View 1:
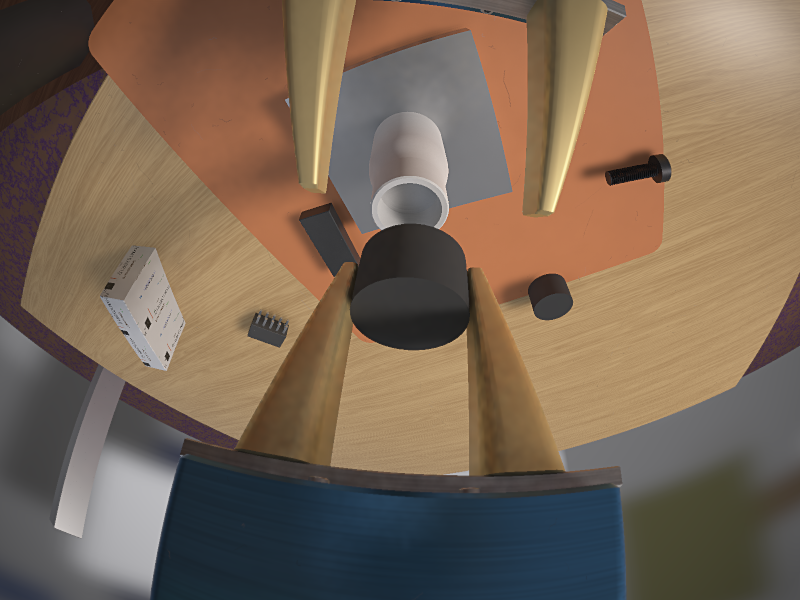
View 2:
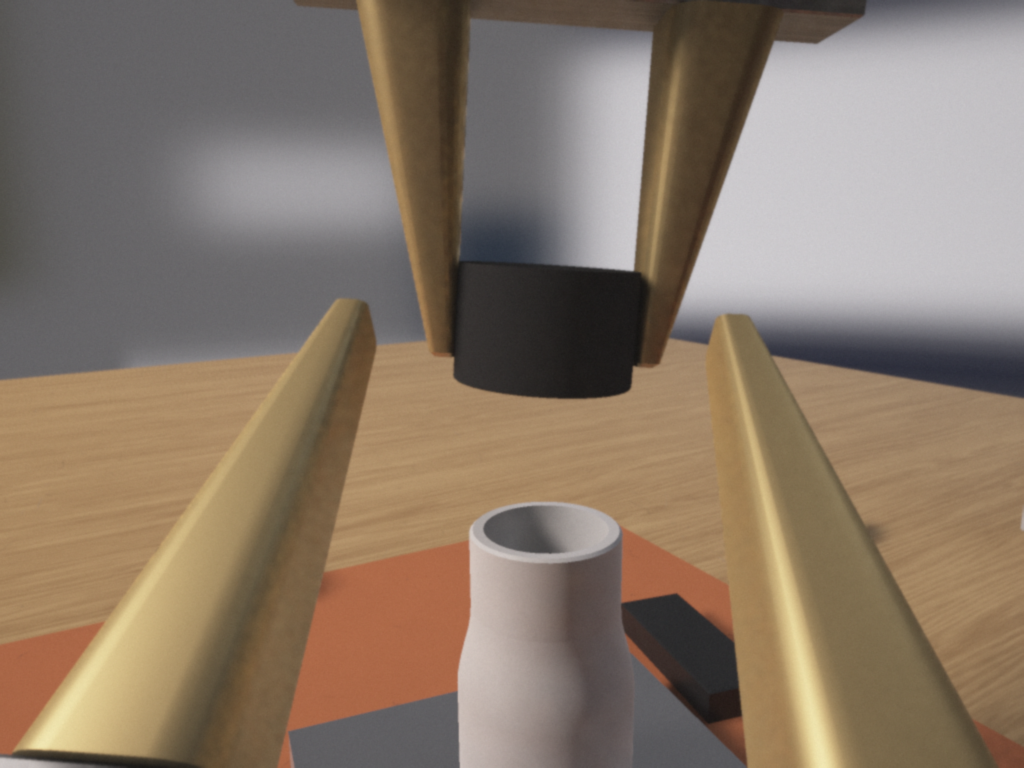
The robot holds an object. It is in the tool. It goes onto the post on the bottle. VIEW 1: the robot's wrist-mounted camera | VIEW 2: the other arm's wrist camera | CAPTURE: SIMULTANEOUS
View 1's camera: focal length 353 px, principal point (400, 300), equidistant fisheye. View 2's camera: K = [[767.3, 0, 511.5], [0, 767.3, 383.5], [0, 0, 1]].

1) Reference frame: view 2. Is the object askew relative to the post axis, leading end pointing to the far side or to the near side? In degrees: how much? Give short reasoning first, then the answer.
If it were straight, the object would be seen about 79° from end-on
It's seen about 80° from end-on
Its back end leans 80 - 79 = 1° to the far side, so its leading end points to the near side
So: Near side, 1°
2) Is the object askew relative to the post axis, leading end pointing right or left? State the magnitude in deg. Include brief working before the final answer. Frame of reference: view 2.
Leading end at (541, 381)
20 mm back along its center line: (547, 294)
If it were straight, that would be at (541, 294)
The difference has a component of 5.8 px right
At about 4.42 px/mm, that's 5.8 / 4.42 = 1.3 mm
Its back end leans asin(1.3 / 20) = 4° that way, so its leading end points left
So: Left, 4°
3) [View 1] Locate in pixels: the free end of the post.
(409, 210)
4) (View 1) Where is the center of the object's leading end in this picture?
(413, 264)
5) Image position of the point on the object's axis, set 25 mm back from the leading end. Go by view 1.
(409, 315)
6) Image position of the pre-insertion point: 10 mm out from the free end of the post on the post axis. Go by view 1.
(410, 223)
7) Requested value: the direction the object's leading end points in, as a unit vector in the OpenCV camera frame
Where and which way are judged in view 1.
[0.07, -0.77, 0.64]
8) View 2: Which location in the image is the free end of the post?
(545, 527)
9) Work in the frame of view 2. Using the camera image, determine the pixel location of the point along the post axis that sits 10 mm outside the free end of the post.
(545, 487)
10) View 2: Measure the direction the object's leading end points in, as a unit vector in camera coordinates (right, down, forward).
[-0.06, 0.98, 0.18]
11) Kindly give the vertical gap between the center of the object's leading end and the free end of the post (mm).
35.8 mm
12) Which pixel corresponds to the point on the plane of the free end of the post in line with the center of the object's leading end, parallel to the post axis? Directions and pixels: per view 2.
(541, 526)
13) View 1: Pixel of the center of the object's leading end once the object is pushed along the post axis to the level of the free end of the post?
(411, 212)
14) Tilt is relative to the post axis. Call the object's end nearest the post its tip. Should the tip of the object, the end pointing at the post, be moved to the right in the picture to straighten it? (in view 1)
No
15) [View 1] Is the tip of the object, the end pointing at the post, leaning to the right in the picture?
Yes
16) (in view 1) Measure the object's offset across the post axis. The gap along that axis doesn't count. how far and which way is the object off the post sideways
0.8 mm right
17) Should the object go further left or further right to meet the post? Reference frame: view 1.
left
